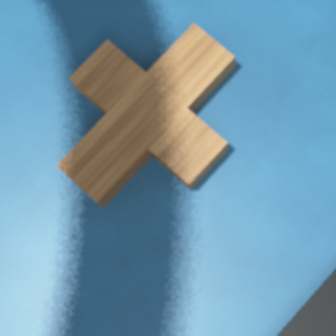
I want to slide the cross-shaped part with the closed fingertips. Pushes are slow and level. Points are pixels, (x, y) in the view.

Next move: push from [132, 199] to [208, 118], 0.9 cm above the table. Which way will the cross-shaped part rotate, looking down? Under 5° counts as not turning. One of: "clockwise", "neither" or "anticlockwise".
anticlockwise
